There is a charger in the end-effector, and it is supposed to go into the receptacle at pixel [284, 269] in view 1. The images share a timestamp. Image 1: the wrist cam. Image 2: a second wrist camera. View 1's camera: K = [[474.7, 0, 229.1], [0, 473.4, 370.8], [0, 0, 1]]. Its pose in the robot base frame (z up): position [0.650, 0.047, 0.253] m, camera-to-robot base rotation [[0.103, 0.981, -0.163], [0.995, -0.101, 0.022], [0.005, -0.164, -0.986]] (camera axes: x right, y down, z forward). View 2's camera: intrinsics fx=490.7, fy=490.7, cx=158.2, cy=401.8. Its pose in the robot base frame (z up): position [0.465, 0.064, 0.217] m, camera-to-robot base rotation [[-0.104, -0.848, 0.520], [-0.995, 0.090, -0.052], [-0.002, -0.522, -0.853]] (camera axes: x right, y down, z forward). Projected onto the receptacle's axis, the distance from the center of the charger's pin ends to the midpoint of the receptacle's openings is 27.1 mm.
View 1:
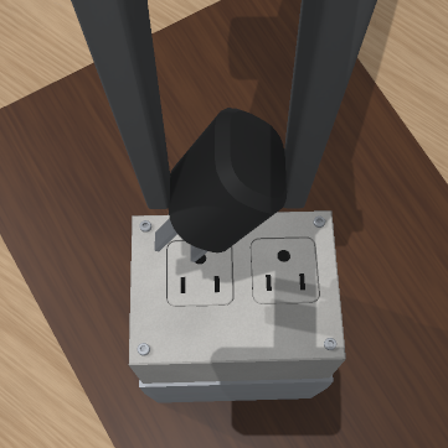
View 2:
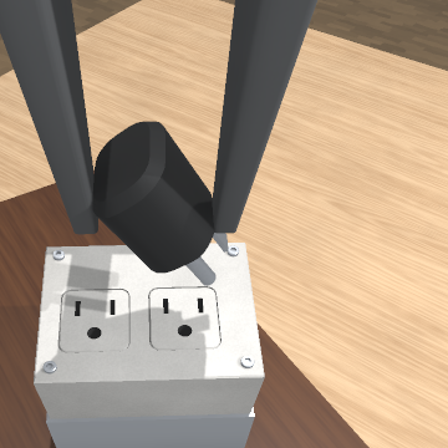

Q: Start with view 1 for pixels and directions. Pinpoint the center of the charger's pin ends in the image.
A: (174, 234)
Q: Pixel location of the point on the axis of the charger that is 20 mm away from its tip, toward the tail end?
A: (207, 203)
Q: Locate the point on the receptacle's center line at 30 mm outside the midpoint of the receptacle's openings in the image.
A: (295, 226)
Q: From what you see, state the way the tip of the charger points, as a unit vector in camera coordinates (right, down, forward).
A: [-0.56, 0.21, 0.80]
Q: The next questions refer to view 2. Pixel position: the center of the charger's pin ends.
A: (209, 265)
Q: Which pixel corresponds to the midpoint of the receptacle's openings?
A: (94, 319)
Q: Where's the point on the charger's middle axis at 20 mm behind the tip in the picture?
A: (174, 224)
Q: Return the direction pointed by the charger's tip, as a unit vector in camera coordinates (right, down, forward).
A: [0.56, 0.36, 0.75]
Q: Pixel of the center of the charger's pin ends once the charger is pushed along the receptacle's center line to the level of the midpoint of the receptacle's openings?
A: (202, 317)
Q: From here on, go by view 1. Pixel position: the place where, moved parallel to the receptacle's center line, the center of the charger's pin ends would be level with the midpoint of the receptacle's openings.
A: (182, 272)
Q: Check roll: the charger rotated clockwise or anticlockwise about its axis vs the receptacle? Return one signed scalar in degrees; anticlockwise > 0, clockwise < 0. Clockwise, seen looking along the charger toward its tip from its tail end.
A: -1
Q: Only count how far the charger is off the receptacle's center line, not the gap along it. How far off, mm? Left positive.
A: 39 mm
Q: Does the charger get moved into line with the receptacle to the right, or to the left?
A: right
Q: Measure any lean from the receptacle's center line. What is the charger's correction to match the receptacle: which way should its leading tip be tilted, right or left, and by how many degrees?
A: Right, 34 degrees
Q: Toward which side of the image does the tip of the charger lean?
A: Left
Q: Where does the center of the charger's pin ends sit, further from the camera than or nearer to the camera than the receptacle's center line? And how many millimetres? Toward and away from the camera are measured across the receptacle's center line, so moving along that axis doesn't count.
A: 2 mm nearer
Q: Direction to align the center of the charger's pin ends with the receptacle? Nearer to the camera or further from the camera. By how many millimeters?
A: 2 mm further
